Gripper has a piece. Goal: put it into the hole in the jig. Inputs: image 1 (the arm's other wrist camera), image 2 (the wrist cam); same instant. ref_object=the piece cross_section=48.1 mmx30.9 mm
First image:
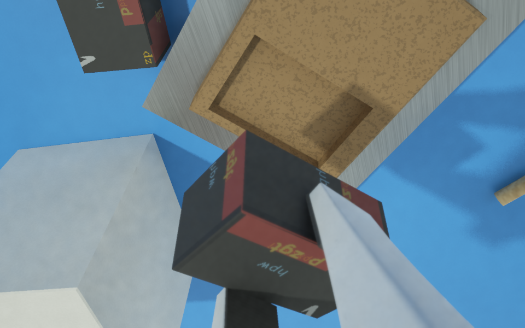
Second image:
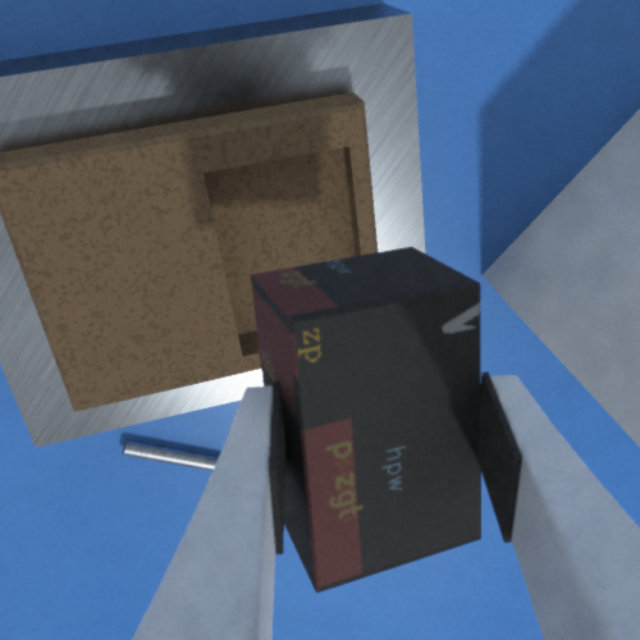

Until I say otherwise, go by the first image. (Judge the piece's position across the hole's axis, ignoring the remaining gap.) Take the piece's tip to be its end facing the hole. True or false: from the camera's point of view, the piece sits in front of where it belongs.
True
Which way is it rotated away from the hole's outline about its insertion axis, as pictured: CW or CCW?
CW
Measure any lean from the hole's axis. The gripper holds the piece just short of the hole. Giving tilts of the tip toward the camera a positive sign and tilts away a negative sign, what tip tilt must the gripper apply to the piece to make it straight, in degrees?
-12°
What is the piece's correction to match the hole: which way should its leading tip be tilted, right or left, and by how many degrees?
Right, 3 degrees
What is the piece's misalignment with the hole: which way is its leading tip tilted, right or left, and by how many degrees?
Left, 3 degrees
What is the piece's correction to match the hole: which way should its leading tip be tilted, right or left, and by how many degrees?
Right, 3 degrees
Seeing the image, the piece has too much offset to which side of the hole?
The left
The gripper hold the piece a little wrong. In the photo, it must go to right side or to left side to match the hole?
Right side
